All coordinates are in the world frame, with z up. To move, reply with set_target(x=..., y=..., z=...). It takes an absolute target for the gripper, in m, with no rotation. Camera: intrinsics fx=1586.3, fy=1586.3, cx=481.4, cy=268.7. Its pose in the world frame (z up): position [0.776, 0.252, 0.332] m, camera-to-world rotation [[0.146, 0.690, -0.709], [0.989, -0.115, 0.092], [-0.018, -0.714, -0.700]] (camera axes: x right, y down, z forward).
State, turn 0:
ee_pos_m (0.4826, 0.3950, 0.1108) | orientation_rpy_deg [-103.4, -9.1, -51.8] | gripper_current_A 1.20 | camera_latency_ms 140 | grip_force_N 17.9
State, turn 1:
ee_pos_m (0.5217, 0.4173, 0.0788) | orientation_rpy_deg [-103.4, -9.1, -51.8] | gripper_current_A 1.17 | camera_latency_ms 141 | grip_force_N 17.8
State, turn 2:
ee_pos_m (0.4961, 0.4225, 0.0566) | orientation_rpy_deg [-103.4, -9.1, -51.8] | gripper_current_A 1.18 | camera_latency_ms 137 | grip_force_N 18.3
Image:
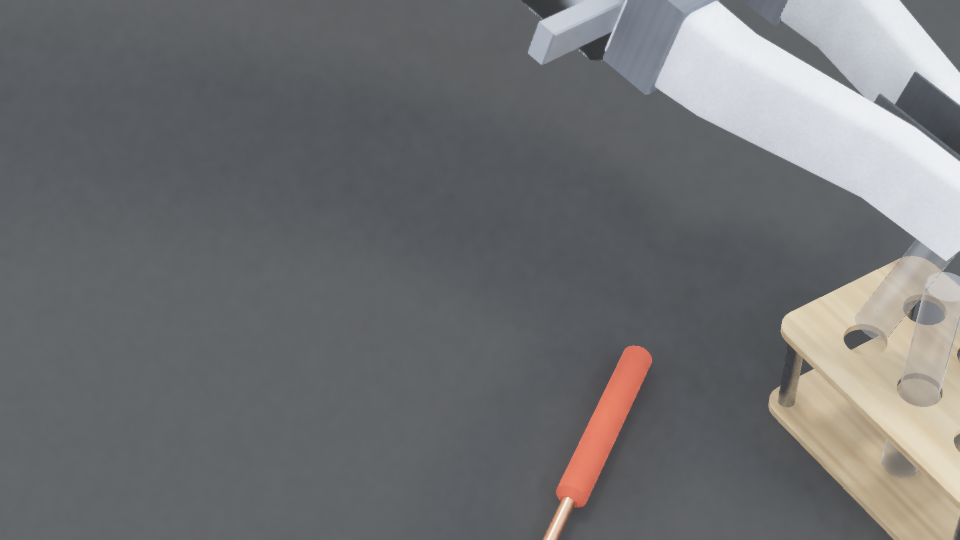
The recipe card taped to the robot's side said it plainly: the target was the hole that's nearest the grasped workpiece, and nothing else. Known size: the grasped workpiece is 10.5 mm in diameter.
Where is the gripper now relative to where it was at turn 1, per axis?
(-0.0256, 0.0052, -0.0222)
